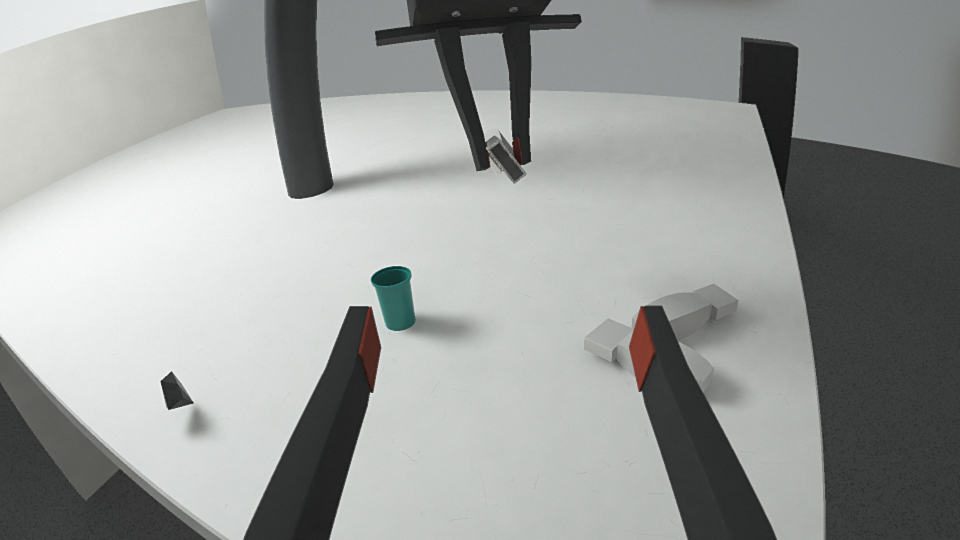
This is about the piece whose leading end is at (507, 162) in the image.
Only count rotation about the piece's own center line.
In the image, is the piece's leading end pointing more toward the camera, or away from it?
Toward

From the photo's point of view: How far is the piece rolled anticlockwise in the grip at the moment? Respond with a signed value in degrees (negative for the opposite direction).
32
